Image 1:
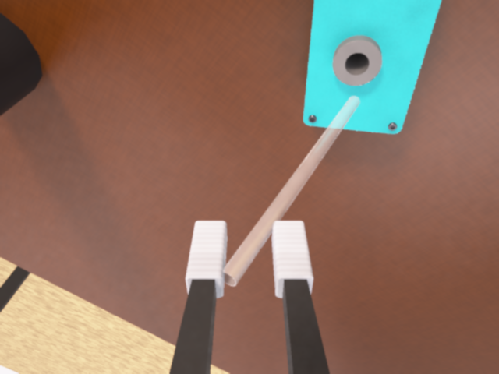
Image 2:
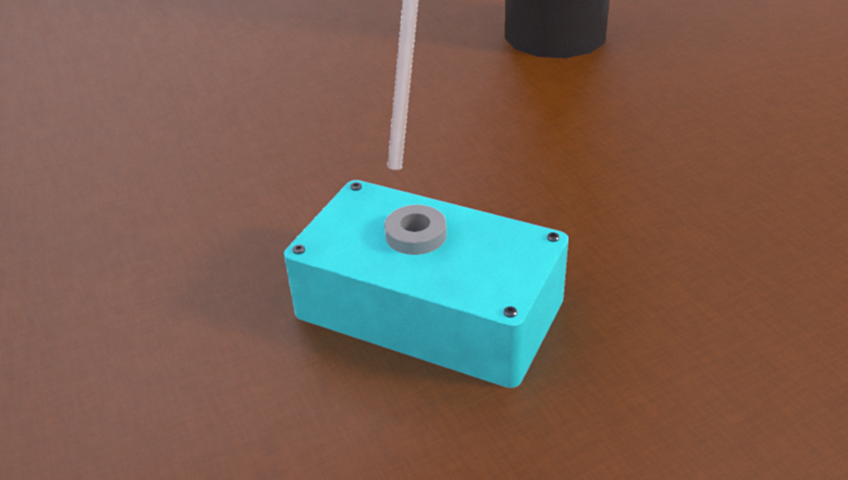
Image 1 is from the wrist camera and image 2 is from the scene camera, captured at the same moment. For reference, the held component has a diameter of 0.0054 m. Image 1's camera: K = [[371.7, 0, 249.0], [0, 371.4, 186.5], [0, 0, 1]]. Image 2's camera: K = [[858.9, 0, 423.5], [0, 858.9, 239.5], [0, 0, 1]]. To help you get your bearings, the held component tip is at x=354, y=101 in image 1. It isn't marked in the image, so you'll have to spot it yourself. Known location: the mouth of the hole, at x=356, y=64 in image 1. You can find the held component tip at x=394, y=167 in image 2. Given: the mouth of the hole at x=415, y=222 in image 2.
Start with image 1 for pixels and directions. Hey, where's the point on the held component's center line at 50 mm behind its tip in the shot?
x=313, y=158
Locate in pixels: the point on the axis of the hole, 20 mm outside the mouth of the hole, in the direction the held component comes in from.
x=357, y=82
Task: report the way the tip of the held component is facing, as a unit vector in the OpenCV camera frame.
[0.49, -0.59, 0.64]
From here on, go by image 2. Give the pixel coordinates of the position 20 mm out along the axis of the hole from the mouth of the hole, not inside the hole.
x=412, y=180
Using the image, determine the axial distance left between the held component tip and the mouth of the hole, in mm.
24.0 mm
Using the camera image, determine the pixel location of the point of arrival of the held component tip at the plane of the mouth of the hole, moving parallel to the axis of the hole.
x=398, y=218
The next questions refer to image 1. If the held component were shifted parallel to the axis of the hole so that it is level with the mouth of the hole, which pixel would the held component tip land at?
x=354, y=77
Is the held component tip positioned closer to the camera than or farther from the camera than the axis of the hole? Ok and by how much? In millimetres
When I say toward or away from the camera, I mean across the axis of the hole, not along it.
farther, 7.3 mm
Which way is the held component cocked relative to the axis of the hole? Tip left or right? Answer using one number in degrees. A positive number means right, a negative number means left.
17
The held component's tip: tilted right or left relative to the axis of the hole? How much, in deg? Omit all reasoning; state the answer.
right, 17°
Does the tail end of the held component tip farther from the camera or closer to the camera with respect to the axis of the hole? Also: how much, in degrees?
closer, 4°
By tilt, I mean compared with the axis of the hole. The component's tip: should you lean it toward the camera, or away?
toward
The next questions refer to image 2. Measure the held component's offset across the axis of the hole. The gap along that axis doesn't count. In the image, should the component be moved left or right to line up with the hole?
Right
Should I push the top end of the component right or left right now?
Left
